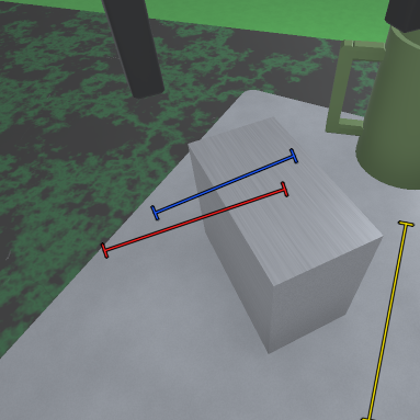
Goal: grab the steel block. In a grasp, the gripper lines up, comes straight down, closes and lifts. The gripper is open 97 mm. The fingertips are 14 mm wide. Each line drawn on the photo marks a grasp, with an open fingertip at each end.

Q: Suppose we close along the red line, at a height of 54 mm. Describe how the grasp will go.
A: A finger hits the steel block on the way in.
